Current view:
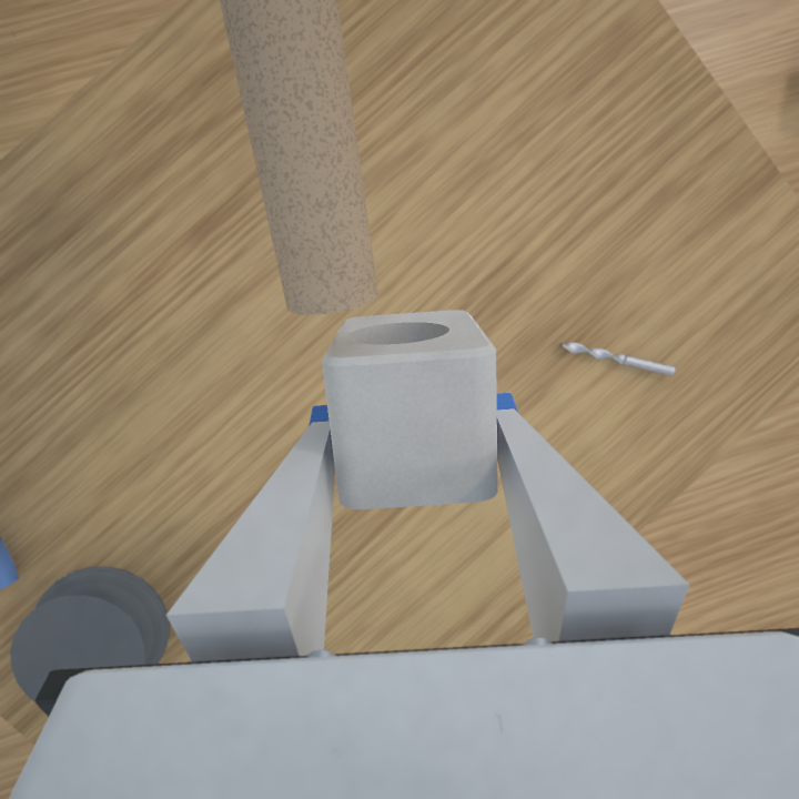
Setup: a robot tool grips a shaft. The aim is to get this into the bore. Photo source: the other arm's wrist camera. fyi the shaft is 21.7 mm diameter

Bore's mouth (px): [397, 332]
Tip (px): [332, 300]
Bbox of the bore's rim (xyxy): [346, 322, 449, 344]
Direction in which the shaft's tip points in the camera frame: [0.12, 0.89, 0.43]
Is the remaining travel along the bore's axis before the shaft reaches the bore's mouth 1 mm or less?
No
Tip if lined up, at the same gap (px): [394, 288]
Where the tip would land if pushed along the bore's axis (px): [338, 347]
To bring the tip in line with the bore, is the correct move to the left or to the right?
Right
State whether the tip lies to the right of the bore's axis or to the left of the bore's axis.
Left
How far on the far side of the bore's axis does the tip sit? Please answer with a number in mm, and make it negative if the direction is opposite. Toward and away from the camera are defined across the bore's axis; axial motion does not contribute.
-12.3
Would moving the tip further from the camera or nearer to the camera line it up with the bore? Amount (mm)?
12.3 mm further
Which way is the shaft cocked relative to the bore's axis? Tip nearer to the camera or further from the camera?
Further
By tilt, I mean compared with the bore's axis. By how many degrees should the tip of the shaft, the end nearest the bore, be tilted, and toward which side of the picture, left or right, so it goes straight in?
3.3° to the left
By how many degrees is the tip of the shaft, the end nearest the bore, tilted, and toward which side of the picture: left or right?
3.3° to the right
